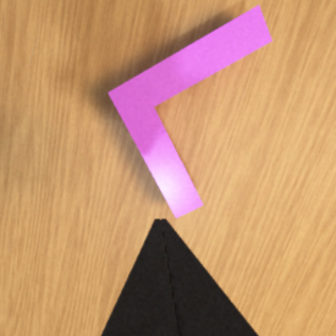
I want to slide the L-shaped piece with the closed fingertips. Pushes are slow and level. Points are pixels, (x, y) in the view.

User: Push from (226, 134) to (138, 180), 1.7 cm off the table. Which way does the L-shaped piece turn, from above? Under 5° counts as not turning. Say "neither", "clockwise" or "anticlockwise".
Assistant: clockwise
